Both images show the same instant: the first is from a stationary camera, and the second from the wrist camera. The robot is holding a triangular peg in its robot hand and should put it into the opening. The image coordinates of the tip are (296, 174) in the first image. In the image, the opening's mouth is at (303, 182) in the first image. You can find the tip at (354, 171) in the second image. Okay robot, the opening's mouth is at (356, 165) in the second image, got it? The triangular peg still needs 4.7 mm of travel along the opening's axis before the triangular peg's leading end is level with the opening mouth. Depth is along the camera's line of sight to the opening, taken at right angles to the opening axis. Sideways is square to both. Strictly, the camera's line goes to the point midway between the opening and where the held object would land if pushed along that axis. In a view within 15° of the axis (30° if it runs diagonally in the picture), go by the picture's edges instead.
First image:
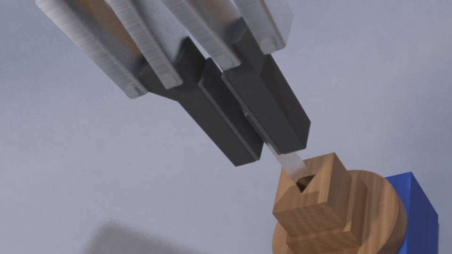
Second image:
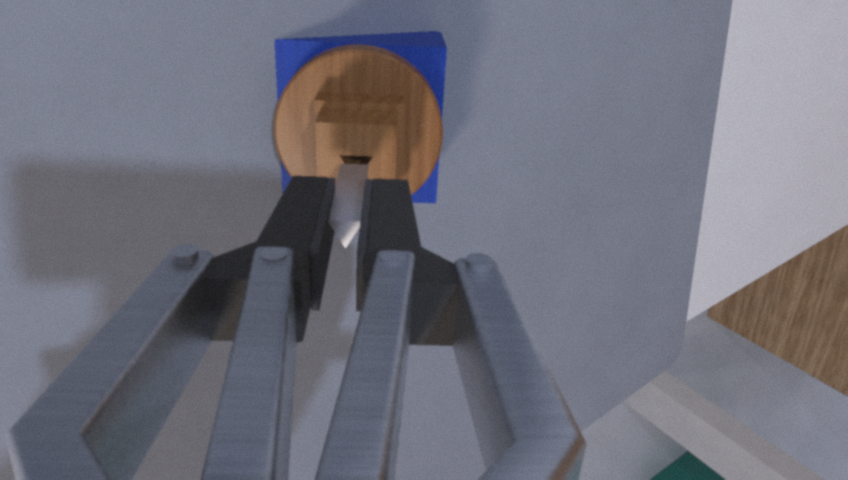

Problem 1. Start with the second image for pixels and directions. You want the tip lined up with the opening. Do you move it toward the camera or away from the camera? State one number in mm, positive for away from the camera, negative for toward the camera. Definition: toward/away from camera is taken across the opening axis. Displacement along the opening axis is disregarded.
-0.2

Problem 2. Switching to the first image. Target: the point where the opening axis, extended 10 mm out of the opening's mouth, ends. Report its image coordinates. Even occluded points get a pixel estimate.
(290, 164)

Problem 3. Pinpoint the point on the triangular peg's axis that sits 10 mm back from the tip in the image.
(283, 156)

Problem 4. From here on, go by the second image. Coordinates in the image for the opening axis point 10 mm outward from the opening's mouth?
(353, 178)

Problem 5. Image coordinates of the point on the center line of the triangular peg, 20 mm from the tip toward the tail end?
(349, 202)

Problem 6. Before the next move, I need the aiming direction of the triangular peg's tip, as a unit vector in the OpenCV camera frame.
[-0.04, -0.45, 0.89]

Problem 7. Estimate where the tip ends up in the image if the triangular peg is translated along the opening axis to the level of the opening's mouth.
(355, 165)

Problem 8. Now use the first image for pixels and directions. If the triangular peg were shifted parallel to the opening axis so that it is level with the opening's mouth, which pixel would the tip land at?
(303, 183)

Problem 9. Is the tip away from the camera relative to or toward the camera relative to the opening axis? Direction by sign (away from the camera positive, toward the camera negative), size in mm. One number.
-0.1

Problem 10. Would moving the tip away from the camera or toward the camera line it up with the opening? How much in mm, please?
0.1 mm away
